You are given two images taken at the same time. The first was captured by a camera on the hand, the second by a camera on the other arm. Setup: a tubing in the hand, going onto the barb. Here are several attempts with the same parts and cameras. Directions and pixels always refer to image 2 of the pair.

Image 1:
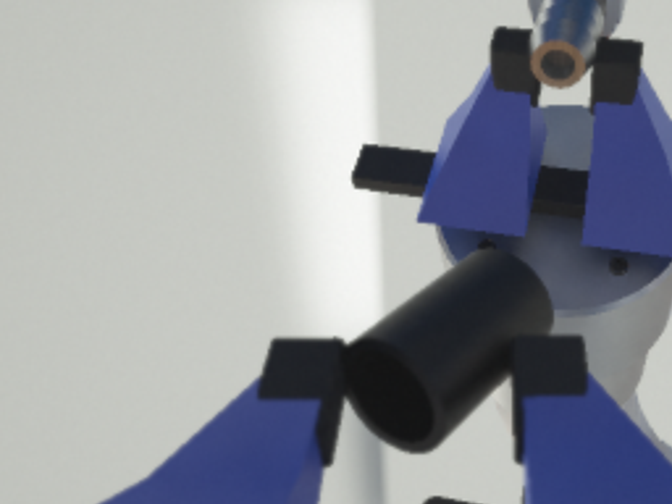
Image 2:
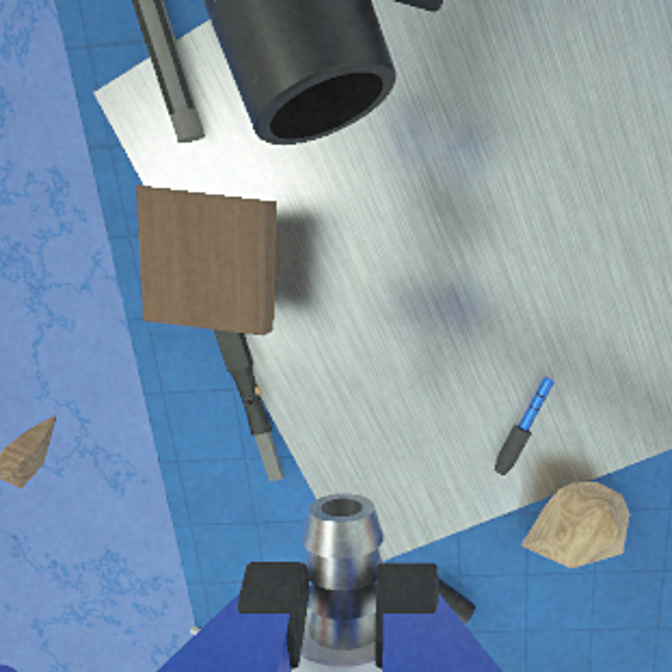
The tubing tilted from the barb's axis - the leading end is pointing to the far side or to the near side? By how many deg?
16 degrees to the near side
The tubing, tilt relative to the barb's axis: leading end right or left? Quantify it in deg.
20 degrees right
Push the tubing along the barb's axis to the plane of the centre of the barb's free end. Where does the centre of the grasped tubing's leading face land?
x=342, y=528

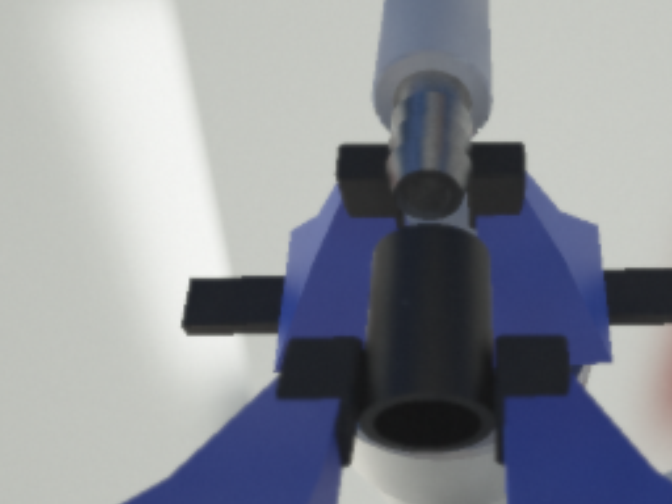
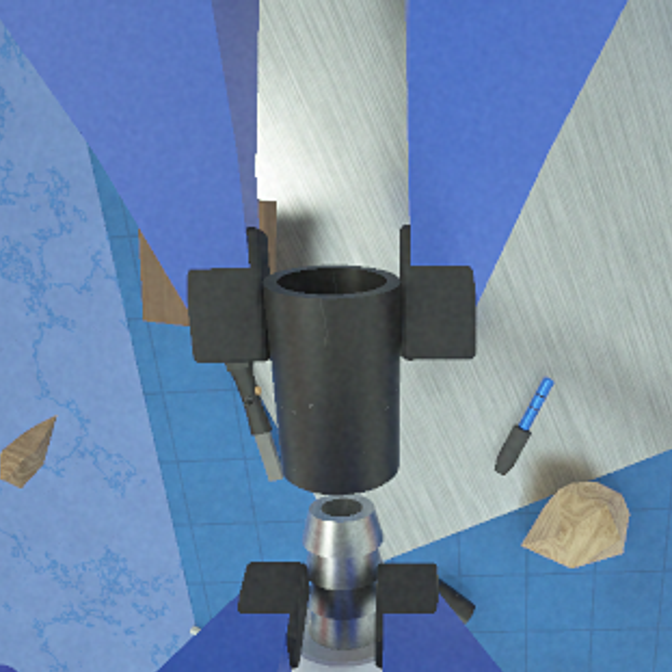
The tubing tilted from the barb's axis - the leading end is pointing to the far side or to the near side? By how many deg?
6 degrees to the far side
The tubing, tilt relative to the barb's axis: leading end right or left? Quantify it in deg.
0 degrees
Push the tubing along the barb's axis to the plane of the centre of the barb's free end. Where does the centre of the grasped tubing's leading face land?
x=343, y=520

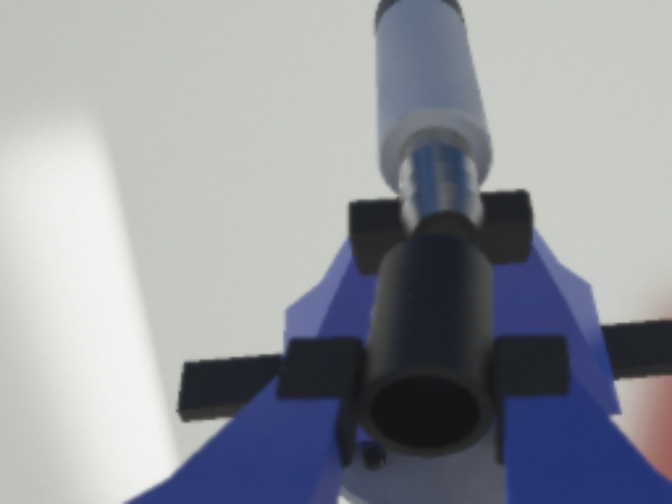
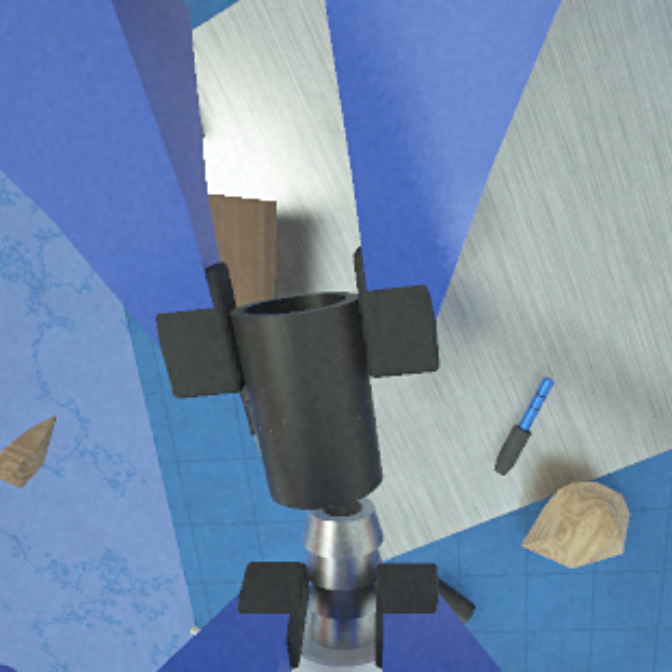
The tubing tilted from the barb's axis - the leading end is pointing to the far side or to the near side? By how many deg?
1 degree to the near side
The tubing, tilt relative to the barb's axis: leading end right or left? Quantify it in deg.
7 degrees right
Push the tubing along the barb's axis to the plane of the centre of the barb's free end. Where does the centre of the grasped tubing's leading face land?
x=328, y=517

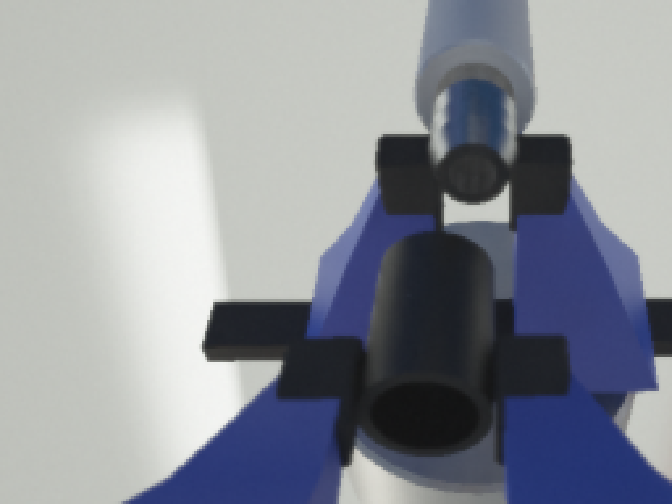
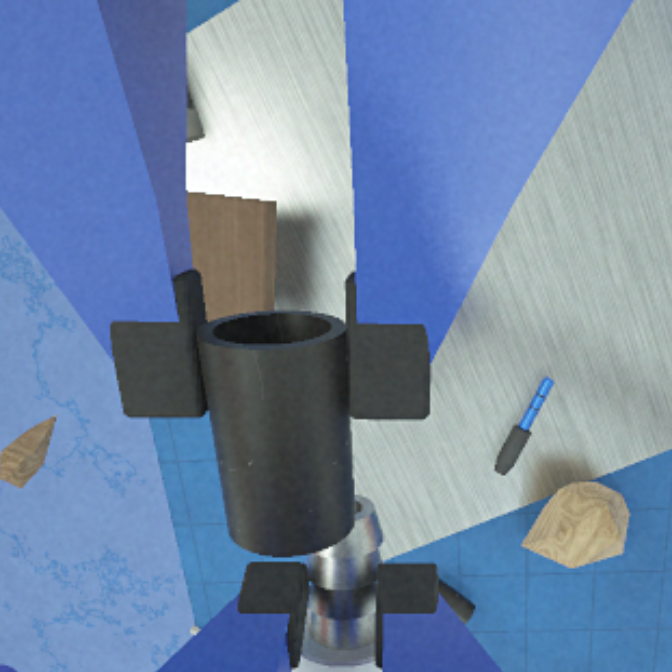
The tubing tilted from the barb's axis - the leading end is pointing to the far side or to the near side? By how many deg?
3 degrees to the far side
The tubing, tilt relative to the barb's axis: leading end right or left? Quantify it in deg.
1 degree right
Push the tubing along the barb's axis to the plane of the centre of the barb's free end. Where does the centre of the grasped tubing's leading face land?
x=295, y=552

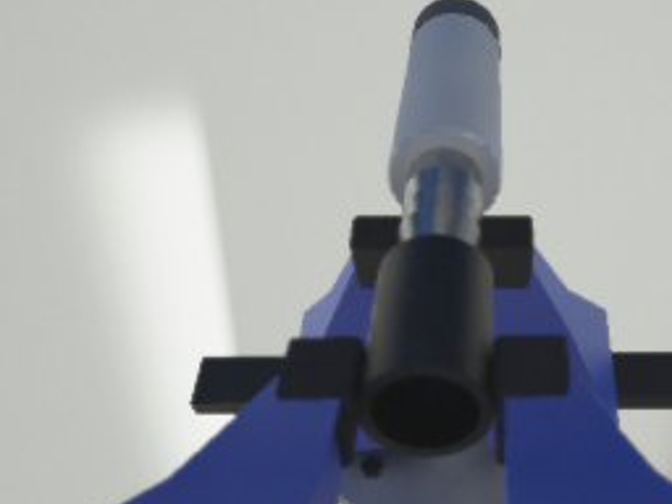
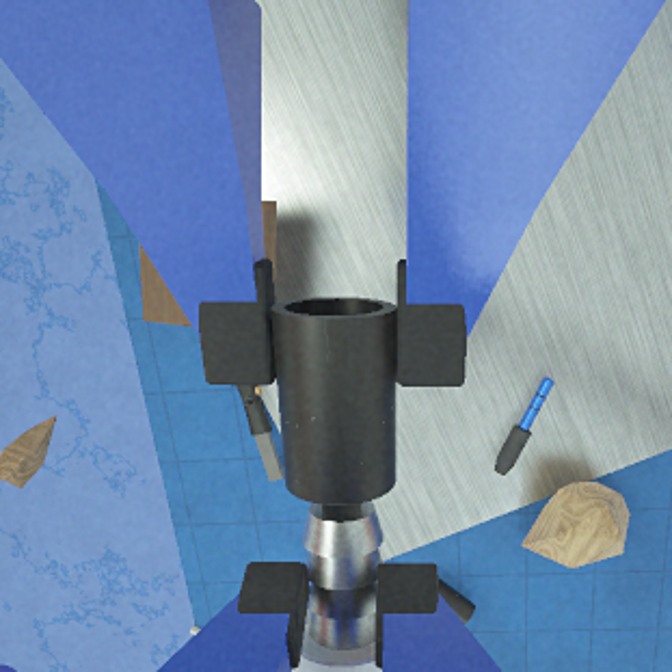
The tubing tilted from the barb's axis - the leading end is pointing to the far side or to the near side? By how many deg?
0 degrees
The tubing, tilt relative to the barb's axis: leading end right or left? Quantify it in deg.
0 degrees
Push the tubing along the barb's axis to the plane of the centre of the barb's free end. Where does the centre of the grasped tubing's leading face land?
x=341, y=507

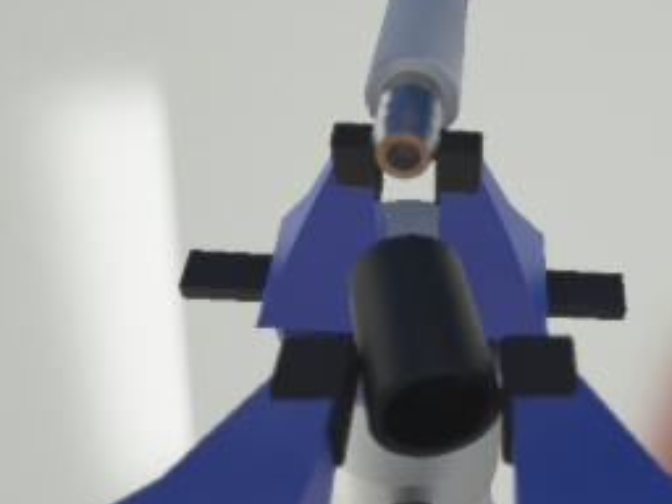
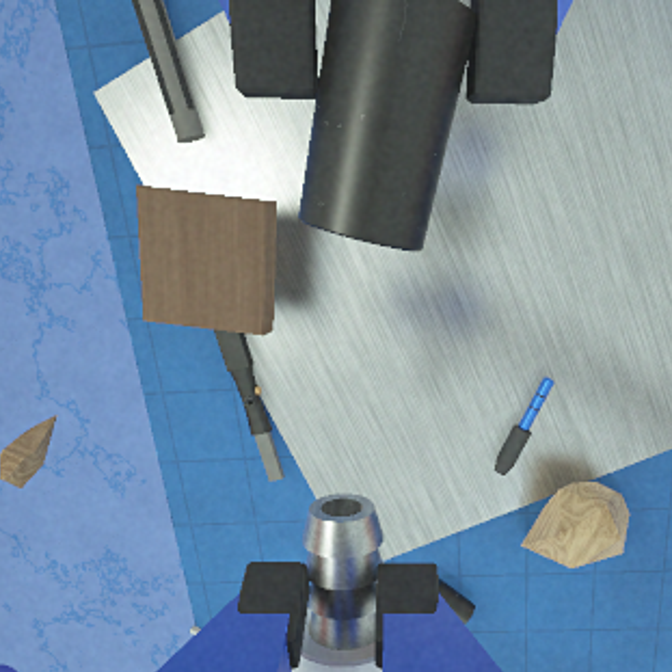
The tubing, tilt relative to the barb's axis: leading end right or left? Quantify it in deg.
13 degrees left
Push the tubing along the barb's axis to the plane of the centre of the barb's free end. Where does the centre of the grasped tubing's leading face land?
x=366, y=499
